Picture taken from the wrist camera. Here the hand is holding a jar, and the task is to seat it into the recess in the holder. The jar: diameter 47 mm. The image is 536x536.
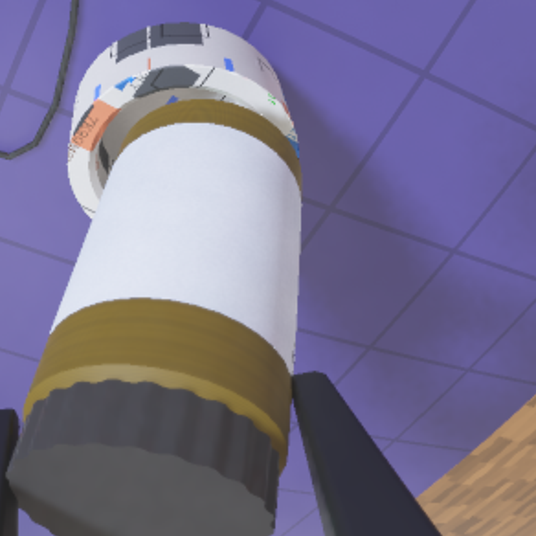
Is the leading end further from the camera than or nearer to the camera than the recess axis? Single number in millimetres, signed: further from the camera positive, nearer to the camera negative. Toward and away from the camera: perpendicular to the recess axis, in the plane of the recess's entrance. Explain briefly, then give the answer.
Leading end at (209, 173), recess at (184, 168)
Gap along the axis ≈ 12.3 mm
Pushed straight in, it lands at (205, 146)
Its miss has a component of 19.2 px nearer to the camera
Scale that way ≈ 3.02 px/mm
Offset = 19.2 / 3.02 = 6.4 mm
Answer: -6.4
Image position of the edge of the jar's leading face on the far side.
(215, 237)
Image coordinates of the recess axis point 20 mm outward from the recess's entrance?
(188, 215)
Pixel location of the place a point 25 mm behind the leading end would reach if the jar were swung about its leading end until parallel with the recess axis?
(218, 239)
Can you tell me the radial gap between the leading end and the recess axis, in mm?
9.0 mm
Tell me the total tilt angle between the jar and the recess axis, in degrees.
12°
